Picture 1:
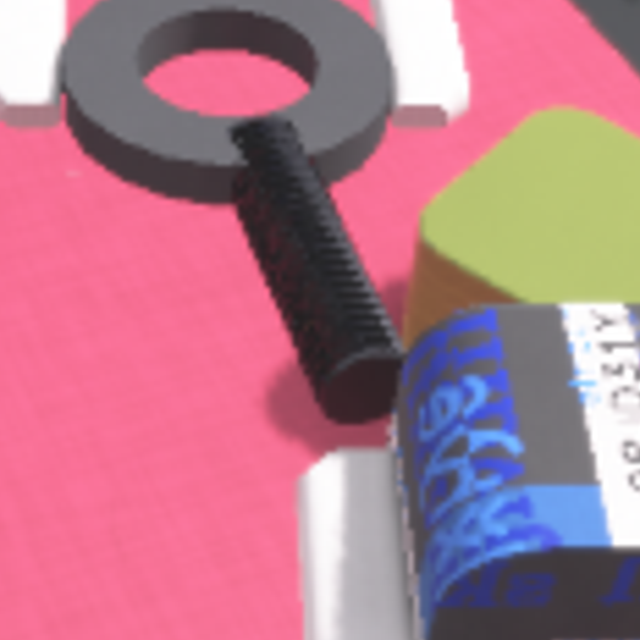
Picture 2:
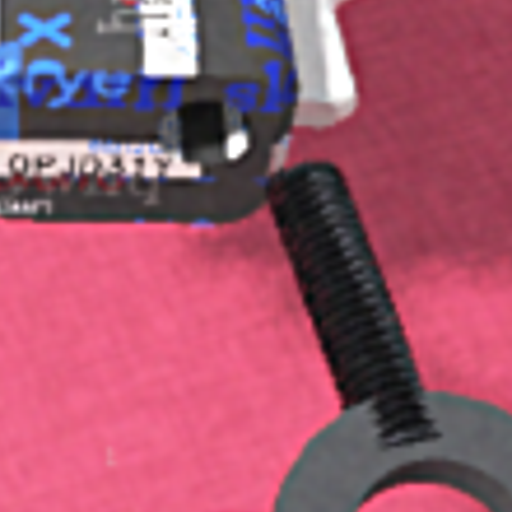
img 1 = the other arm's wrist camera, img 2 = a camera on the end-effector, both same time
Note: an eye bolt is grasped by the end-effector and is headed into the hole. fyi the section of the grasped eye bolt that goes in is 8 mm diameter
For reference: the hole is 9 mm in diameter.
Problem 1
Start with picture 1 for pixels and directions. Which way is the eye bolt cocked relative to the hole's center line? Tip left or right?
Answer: Right
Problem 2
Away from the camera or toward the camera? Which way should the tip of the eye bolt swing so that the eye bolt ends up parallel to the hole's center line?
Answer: Away
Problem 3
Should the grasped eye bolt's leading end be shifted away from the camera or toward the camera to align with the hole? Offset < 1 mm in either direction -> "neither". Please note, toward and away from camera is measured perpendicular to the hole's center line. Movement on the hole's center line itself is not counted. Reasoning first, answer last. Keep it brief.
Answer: Picture 1: tip at [367, 391], hole at [511, 374]
Picture 2: tip at [303, 183], hole at [203, 133]
Let g be the gap along the axis, d the offset away from picture 1's camera, and s the offset to the right in picture 1
s ≈ -10.7 mm
In picture 1 it looks 0.9 mm out along the axis: 0.78 g - 0.63 d - 0.03 s = 0.9
In picture 2 it looks 5.7 mm out along the axis: 0.73 g + 0.62 d - 0.28 s = 5.7
Solving: g = 2.2 mm, d = 1.8 mm
Answer: Toward
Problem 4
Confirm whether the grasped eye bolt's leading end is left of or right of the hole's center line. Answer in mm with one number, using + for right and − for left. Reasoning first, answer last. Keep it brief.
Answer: Tip at [367, 391], hole at [511, 374]
Gap along the axis ≈ 2.1 mm
Pushed straight in, it lands at [370, 413]
Its miss has a component of 145.4 px left
Scale that way ≈ 13.59 px/mm
Offset = 145.4 / 13.59 = 10.7 mm
Answer: -10.7
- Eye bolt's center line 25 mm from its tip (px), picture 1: [273, 182]
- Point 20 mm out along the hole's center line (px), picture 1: [473, 183]
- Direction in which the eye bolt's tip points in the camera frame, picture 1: [0.21, 0.66, -0.72]
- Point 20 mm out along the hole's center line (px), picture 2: [221, 303]
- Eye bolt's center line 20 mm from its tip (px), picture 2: [370, 360]
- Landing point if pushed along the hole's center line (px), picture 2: [300, 166]
